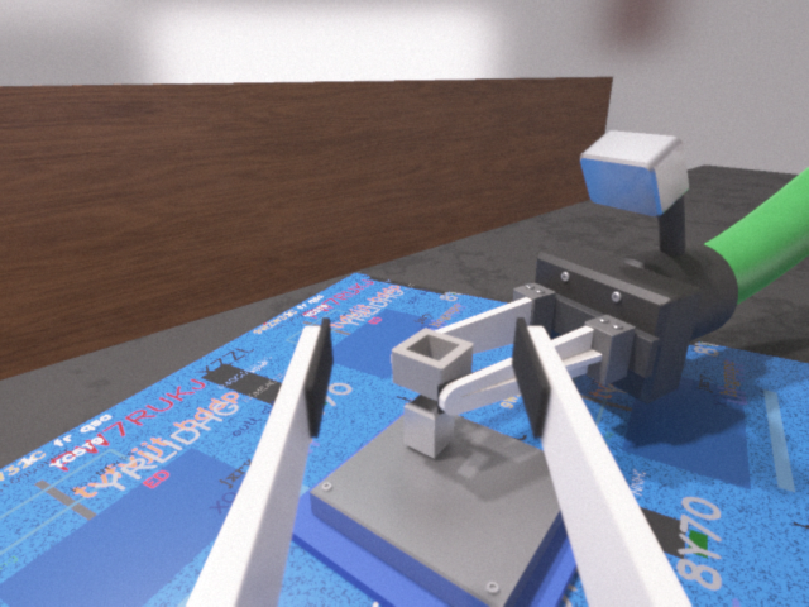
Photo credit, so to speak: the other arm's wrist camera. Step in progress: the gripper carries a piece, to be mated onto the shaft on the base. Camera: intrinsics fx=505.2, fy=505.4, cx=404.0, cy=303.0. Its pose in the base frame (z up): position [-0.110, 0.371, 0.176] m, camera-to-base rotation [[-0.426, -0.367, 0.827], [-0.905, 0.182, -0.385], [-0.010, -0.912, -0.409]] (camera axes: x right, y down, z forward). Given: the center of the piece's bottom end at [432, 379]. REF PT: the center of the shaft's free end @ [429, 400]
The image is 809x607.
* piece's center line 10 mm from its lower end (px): [432, 360]
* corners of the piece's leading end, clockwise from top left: [391, 382], [425, 358], [472, 375], [441, 403]
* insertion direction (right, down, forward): [0.01, 0.91, 0.41]
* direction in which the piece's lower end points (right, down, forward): [0.01, 0.91, 0.41]
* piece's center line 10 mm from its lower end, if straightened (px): [432, 360]
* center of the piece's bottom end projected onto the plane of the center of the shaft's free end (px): [432, 398]
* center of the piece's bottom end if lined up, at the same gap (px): [429, 380]

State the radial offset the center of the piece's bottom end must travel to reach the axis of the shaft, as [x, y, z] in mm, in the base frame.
[-0.8, 1.8, 0.0]

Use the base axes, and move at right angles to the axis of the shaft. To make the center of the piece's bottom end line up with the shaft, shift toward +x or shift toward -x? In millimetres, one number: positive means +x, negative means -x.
-0.8

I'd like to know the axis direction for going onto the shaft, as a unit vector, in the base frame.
[0.00, 0.00, -1.00]

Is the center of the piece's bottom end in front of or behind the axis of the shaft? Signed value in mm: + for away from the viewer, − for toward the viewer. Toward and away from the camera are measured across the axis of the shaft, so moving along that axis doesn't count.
1.6

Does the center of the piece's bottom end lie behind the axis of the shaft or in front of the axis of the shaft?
behind

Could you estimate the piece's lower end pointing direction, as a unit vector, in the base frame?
[0.00, 0.00, -1.00]

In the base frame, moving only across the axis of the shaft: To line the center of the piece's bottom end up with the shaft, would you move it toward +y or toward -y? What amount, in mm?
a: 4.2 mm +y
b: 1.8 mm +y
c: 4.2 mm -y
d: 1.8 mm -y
b

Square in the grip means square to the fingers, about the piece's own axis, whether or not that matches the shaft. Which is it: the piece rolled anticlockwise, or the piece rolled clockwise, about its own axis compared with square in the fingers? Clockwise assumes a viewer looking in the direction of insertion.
anticlockwise
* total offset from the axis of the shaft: 2.0 mm
